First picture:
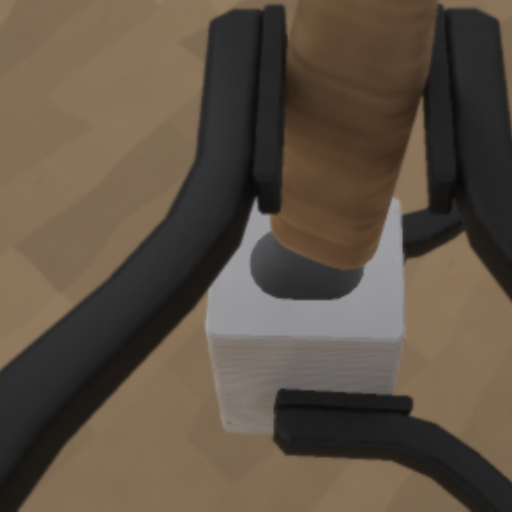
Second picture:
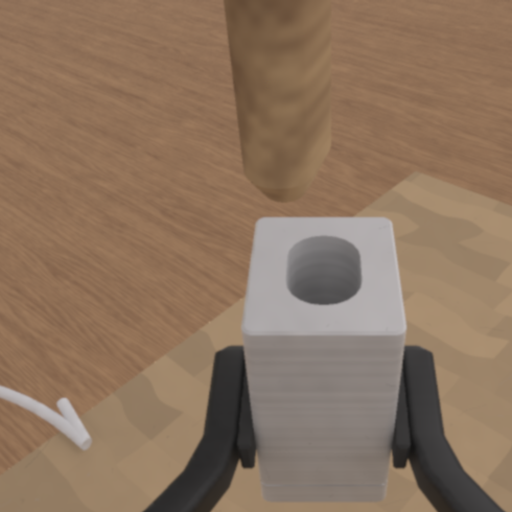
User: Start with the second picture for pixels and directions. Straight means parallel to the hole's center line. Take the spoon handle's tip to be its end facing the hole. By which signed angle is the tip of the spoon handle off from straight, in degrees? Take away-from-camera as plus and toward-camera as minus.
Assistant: +4°
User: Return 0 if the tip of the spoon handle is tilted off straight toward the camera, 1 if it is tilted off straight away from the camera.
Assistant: 1
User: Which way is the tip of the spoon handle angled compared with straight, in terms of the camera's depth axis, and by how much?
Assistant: Away from the camera, 4°
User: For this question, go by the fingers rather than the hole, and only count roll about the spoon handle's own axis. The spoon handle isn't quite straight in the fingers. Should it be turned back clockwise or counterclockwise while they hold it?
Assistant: It should be turned back counterclockwise, 20 degrees.
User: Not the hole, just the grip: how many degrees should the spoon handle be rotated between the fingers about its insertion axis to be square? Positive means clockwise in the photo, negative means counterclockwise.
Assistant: -20°
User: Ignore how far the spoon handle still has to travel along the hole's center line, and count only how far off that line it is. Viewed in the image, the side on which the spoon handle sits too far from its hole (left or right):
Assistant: Left
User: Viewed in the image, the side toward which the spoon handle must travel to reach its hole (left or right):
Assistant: Right
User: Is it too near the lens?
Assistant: Yes
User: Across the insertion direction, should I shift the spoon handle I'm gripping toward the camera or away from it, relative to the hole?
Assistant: I should shift it away from the camera.
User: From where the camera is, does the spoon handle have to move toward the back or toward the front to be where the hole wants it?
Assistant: back
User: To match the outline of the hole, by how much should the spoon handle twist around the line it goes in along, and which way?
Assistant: Anticlockwise, 20°.
